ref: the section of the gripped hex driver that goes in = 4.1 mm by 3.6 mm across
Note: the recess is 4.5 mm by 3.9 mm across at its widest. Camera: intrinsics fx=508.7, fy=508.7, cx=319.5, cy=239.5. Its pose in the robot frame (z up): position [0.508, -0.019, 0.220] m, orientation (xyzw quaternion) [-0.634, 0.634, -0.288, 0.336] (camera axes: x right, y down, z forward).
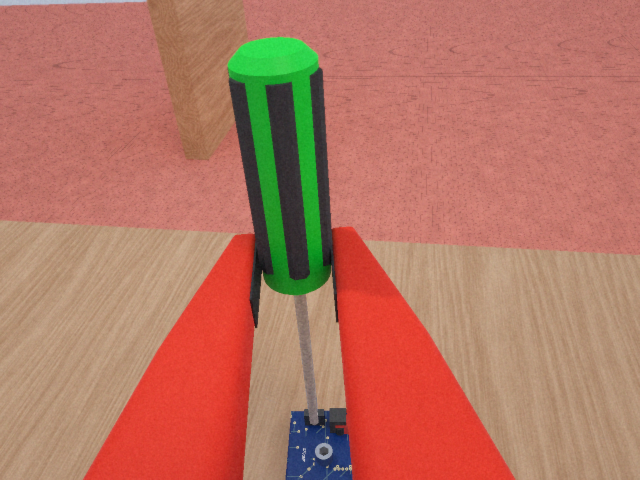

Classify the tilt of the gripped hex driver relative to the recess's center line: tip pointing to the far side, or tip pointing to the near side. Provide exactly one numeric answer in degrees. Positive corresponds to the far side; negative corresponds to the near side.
0
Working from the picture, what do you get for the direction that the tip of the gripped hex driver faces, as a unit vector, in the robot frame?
[0.00, 0.00, -1.00]
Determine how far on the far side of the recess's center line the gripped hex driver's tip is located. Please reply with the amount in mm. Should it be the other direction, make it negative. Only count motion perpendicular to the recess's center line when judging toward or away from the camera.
+1.9
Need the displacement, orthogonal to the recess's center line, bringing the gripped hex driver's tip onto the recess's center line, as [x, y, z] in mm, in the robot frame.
[-1.5, -2.9, 0.0]
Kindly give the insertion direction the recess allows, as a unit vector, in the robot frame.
[0.00, 0.00, -1.00]
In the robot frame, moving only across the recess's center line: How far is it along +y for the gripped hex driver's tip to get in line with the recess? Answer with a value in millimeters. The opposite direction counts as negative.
-2.9
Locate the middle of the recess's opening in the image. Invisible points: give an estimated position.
(323, 451)
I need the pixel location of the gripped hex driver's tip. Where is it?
(314, 421)
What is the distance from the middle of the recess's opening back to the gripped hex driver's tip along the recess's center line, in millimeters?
20.5
